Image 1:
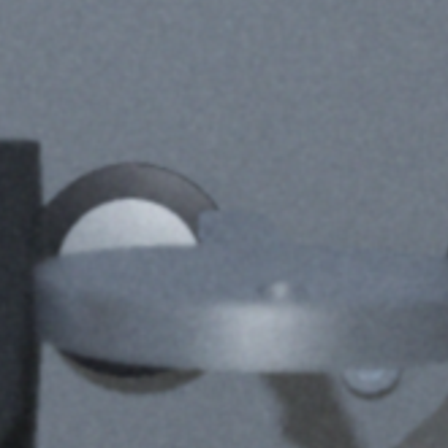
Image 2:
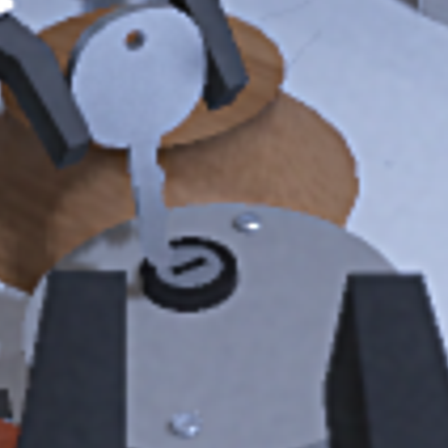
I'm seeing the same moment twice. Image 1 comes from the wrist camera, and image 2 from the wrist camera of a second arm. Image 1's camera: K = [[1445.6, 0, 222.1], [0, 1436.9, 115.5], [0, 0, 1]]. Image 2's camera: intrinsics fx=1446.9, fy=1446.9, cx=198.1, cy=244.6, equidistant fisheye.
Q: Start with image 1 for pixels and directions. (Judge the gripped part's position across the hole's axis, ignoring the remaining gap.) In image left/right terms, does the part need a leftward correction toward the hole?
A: Yes
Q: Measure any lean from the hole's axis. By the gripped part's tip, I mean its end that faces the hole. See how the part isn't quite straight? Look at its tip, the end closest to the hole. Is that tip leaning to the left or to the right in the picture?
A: Left
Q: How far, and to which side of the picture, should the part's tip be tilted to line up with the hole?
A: 3° to the right
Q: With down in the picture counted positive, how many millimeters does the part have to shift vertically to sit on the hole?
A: 5.1 mm
